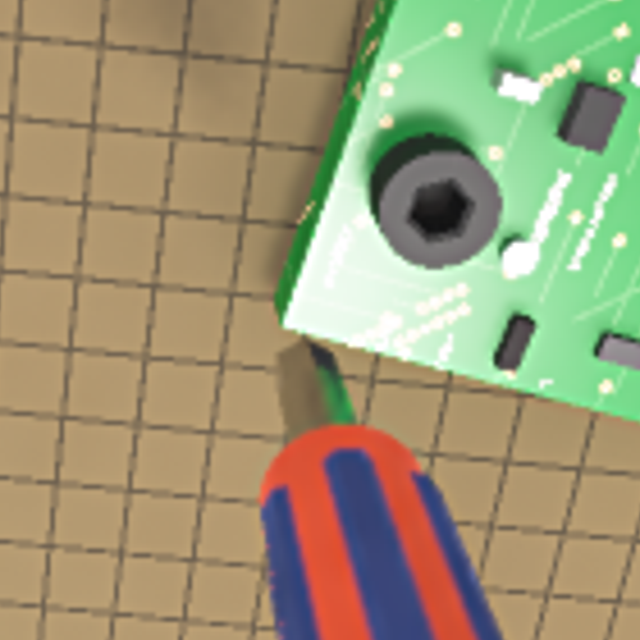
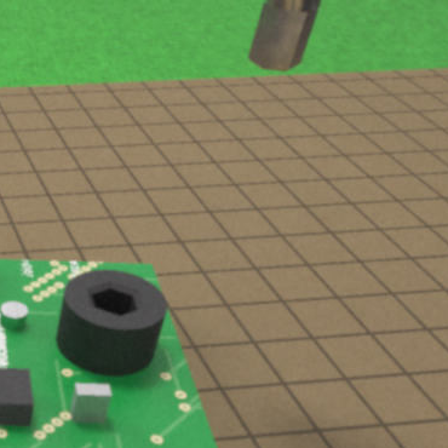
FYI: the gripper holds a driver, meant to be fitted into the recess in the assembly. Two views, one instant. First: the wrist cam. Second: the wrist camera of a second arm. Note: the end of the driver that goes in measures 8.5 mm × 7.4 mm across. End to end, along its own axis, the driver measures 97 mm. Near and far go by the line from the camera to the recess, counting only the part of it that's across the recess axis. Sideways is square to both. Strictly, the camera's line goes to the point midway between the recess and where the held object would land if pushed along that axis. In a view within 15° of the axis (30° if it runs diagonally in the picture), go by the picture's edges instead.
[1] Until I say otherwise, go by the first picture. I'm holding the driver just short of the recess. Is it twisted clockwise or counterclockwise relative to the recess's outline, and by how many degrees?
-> Counterclockwise, 15 degrees.
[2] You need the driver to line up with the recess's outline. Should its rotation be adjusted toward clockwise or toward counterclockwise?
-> It should be adjusted toward clockwise.
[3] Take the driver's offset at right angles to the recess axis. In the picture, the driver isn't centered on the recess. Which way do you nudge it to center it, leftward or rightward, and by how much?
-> Rightward, 26 mm
